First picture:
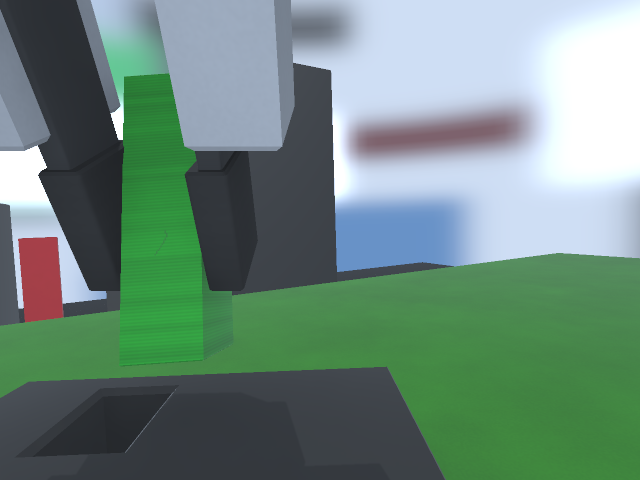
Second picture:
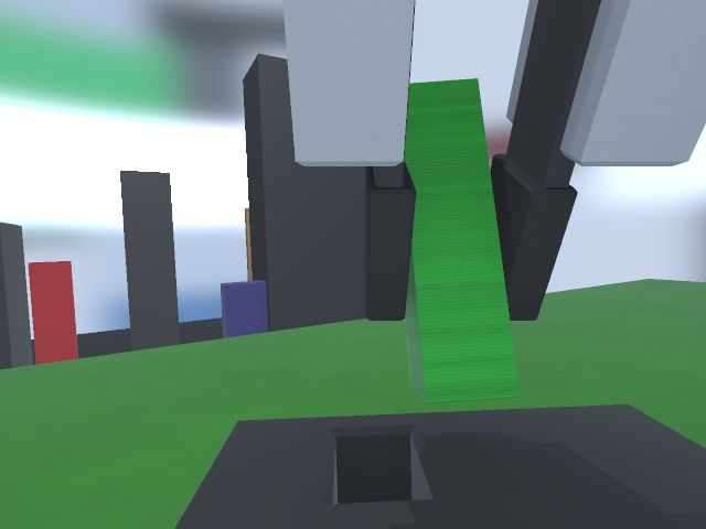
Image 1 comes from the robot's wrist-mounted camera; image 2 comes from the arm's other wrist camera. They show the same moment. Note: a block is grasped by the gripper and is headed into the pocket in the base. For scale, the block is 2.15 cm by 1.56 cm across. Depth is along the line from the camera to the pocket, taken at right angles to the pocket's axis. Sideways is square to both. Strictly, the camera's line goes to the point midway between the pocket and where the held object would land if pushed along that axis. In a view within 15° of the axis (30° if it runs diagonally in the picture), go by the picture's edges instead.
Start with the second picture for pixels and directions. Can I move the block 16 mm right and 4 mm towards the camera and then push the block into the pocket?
No. That move goes the wrong way. Tilt the block's upper end 4 degrees right and 12 degrees towards the camera, pivoting on its tip. Move the block 16 mm left and 4 mm towards the camera. Then guide it straight in.
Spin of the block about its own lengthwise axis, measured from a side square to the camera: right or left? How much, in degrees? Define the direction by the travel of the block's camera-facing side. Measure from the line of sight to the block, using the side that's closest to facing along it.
13 degrees right
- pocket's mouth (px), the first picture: (110, 415)
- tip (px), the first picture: (184, 354)
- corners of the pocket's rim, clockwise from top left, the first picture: (28, 452), (102, 390), (171, 387), (122, 447)
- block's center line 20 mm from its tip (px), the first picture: (183, 261)
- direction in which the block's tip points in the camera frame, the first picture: [0.07, 0.99, -0.15]
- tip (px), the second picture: (457, 390)
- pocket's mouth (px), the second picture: (377, 457)
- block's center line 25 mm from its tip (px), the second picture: (443, 263)
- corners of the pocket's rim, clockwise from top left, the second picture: (335, 430), (410, 427), (434, 493), (332, 498)
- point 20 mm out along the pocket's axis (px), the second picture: (374, 356)
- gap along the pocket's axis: 12 mm
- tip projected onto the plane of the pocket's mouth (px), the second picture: (458, 451)
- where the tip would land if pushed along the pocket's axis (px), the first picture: (187, 410)
